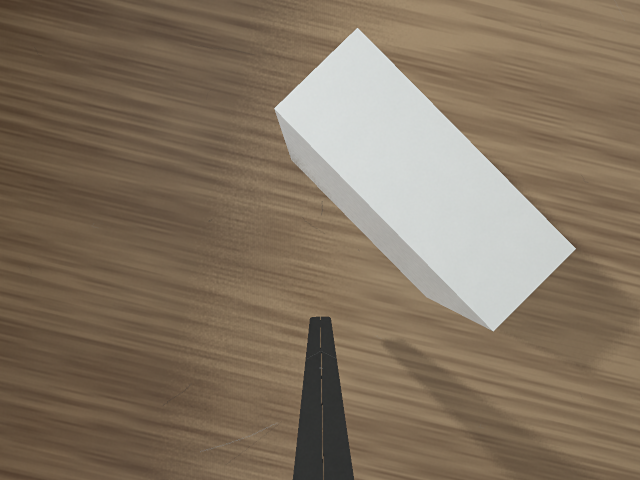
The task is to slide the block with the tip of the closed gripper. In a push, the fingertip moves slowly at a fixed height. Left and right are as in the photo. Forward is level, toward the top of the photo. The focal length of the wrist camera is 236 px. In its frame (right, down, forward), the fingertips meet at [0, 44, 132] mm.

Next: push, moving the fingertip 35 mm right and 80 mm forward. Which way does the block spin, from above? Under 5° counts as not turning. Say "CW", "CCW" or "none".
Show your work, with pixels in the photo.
The push goes from [320, 319] to [382, 176].
In the photo, it goes mostly up.
The center of mass is at [399, 193].
The push's line passes left of the center of mass.
Pushing up, left of the center of mass, turns it clockwise.
Answer: CW
